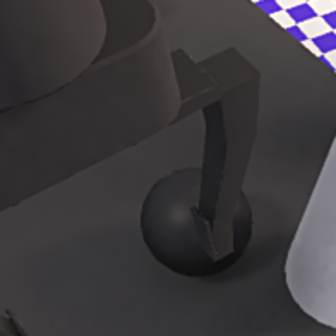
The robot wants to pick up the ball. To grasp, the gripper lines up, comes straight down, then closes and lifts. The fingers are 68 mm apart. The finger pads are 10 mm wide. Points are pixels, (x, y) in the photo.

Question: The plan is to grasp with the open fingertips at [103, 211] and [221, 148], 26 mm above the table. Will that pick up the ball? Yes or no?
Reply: No
